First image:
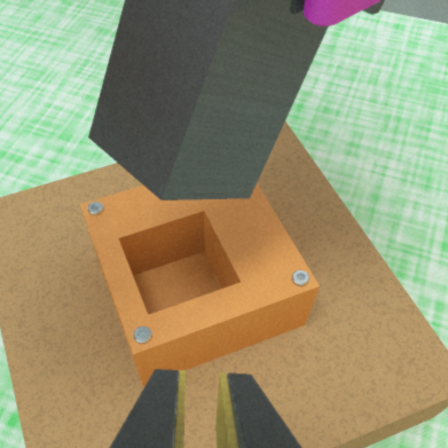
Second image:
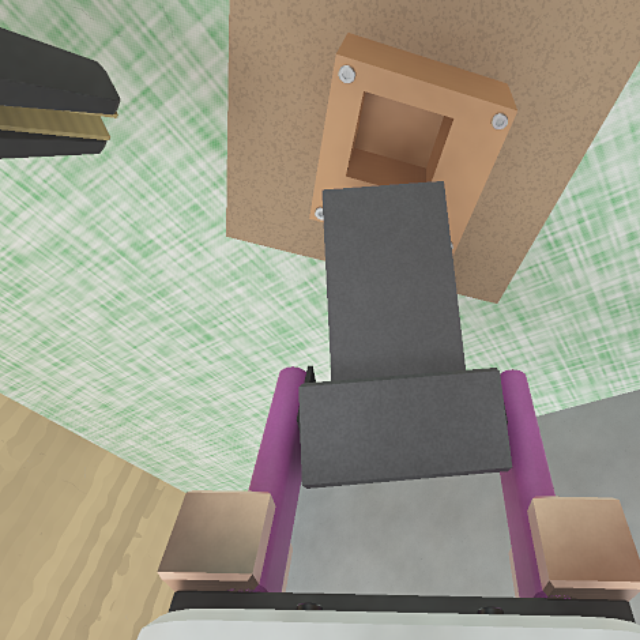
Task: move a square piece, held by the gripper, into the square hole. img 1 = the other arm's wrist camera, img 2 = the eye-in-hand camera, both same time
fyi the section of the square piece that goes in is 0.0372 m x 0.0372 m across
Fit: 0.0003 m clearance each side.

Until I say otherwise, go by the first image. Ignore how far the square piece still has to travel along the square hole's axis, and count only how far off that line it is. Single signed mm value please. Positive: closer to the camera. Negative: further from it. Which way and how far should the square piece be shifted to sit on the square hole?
-1.7

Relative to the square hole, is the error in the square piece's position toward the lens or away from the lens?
Toward the lens

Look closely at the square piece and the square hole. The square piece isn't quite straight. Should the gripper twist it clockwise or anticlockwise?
clockwise

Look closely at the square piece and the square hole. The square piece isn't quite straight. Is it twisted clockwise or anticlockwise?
anticlockwise

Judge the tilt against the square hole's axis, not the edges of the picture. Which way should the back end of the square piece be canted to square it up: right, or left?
It should be canted left.

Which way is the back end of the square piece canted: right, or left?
It's canted right.

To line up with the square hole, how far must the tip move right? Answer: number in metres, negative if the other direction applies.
0.0000

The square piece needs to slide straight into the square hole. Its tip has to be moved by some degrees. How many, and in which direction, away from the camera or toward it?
26 degrees, away from the camera.

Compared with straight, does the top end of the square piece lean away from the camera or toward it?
away
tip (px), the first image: (170, 168)
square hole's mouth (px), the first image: (177, 259)
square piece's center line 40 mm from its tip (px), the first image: (219, 34)
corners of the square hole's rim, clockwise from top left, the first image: (118, 238), (204, 210), (241, 282), (148, 314)
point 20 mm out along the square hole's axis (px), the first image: (175, 229)
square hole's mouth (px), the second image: (397, 149)
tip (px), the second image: (384, 212)
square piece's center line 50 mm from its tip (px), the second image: (396, 356)
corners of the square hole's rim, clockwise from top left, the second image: (363, 91), (454, 118), (425, 198), (345, 176)
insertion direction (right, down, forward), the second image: [0.06, -0.69, 0.73]
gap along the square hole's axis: 0.0532 m
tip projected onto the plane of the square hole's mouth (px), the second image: (393, 146)
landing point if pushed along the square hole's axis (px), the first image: (178, 263)

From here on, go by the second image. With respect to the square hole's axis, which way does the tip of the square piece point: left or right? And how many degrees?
left, 12°

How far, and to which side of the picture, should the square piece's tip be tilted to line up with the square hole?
12° to the right
